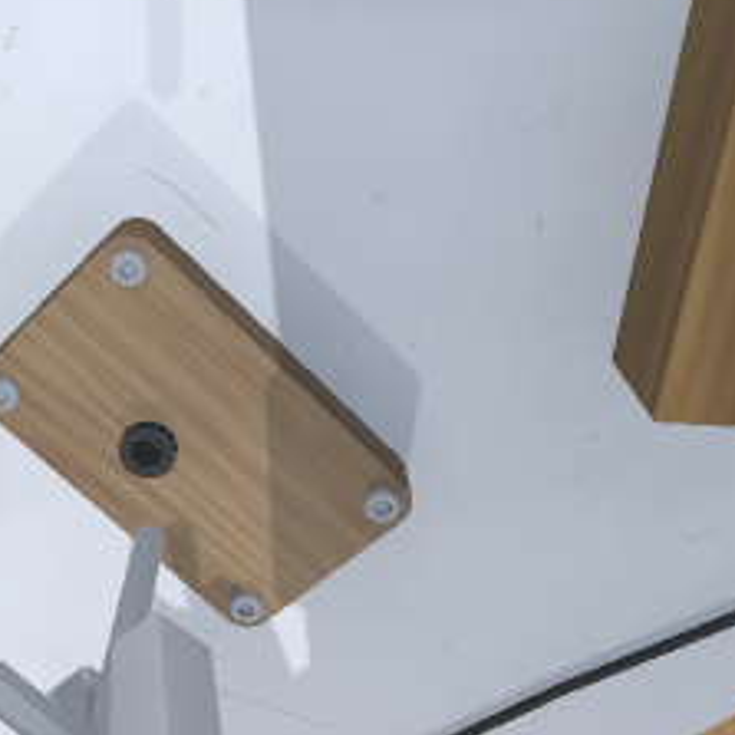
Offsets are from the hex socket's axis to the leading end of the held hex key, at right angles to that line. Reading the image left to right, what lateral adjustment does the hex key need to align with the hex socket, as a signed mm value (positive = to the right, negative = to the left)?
-3.8 mm

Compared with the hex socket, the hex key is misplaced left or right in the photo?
Right

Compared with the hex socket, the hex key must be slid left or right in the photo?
Left

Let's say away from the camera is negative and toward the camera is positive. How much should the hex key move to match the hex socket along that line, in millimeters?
+1.8 mm
